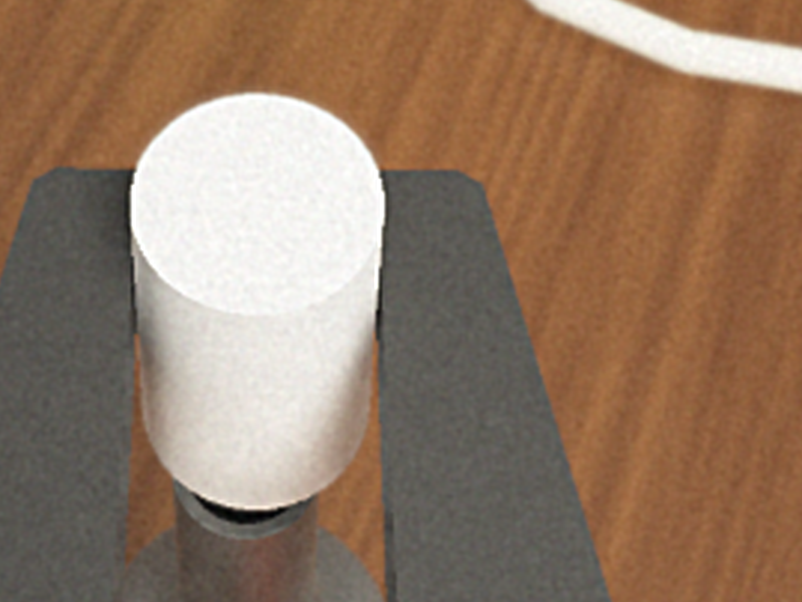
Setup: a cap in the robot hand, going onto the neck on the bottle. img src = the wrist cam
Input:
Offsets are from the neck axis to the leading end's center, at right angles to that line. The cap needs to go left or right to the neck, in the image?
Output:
Left

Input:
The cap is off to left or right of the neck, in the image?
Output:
Right

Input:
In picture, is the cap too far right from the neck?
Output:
Yes
